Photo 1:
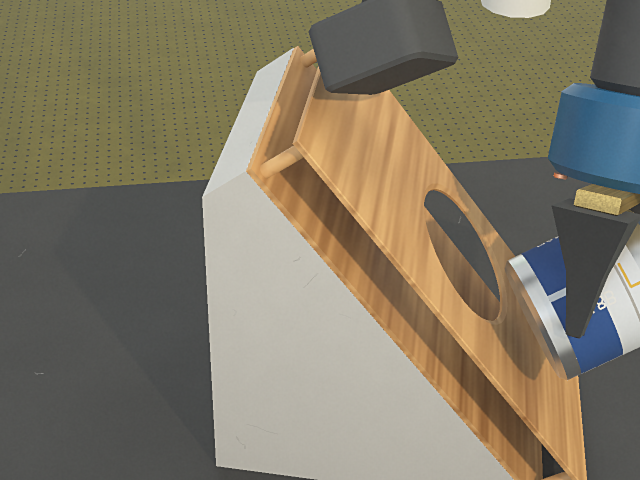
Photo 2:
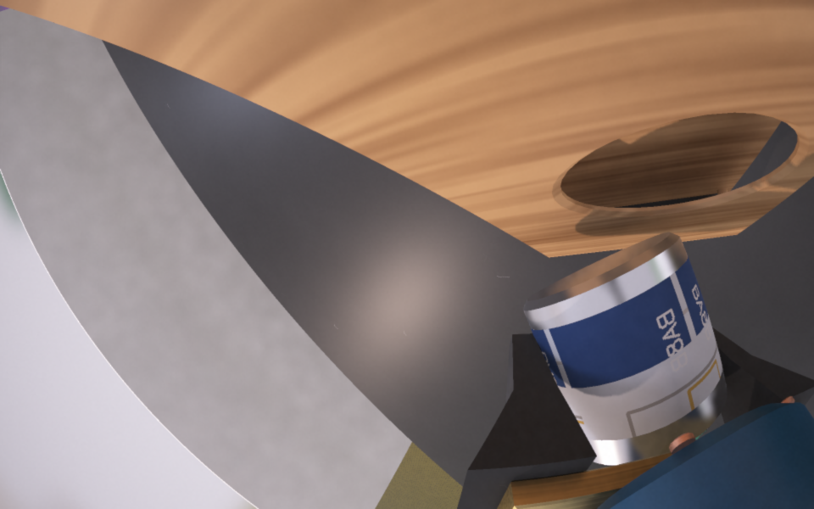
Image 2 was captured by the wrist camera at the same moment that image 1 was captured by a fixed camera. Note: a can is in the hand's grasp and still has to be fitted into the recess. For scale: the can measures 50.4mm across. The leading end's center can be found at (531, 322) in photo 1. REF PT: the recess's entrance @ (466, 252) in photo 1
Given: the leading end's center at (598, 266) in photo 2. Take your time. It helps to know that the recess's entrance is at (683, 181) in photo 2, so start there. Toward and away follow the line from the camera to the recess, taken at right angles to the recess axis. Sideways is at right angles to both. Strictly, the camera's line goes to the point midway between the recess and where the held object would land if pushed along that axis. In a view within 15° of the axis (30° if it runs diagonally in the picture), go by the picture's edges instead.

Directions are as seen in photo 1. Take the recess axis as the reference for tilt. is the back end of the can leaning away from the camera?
yes

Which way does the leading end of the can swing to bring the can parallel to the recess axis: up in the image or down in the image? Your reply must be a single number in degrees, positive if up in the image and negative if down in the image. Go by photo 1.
1

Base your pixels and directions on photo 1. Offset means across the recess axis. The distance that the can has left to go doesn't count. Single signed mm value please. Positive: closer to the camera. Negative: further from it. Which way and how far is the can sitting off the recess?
5.3

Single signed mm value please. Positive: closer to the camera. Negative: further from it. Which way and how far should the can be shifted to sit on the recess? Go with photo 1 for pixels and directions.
-5.3

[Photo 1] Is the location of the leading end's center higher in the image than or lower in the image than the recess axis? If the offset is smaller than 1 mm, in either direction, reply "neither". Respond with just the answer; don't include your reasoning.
lower

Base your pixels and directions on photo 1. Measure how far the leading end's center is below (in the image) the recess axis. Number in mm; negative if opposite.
34.9

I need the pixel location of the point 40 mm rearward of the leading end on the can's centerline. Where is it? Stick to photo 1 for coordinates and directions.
(628, 276)

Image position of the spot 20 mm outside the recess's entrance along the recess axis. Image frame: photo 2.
(697, 273)

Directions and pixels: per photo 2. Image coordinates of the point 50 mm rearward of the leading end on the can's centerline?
(651, 416)

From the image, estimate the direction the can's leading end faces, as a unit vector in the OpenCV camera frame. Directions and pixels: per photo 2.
[-0.39, -0.91, 0.16]

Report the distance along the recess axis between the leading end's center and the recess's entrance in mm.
13.5 mm

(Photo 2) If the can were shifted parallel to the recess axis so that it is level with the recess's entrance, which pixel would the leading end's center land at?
(593, 220)

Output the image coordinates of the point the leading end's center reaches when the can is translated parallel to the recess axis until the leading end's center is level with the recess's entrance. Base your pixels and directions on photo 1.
(501, 335)

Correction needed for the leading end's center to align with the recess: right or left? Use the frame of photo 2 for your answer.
right

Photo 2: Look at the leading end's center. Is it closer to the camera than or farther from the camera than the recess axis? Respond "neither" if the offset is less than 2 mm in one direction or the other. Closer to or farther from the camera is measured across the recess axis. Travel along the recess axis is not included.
farther

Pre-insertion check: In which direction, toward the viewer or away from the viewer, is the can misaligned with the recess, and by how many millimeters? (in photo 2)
Away from the viewer, 24.6 mm
